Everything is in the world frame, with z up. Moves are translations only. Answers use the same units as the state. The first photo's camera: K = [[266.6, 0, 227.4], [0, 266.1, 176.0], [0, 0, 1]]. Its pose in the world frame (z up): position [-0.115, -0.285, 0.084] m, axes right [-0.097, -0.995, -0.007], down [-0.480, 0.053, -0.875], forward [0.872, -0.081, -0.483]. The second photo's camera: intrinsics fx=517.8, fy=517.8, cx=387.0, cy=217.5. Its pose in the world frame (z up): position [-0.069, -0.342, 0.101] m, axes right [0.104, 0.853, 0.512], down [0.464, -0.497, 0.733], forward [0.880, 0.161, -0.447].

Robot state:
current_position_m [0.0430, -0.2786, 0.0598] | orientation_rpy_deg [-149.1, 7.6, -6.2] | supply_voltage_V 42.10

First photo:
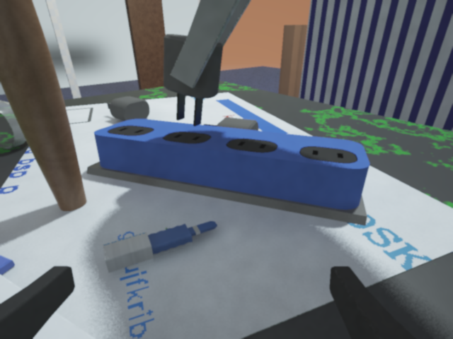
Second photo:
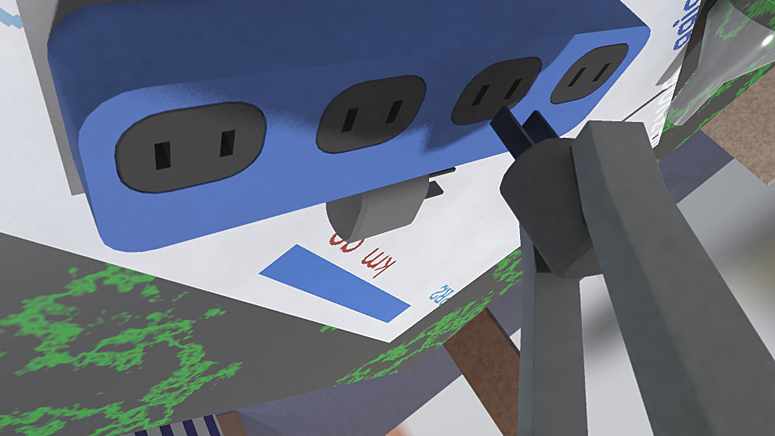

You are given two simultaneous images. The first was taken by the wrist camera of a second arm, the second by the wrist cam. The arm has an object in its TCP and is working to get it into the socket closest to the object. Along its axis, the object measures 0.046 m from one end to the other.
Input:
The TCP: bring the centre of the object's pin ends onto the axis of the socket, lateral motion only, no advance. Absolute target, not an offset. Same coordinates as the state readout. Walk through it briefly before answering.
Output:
Now at [0.0430, -0.2786, 0.0598]
Move by [0.0012, 0.0014, 0.0000]
x: 0.0430 + 0.0012 = 0.0442
y: -0.2786 + 0.0014 = -0.2772
z: 0.0598 + 0.0000 = 0.0598
Answer: [0.0442, -0.2772, 0.0598]
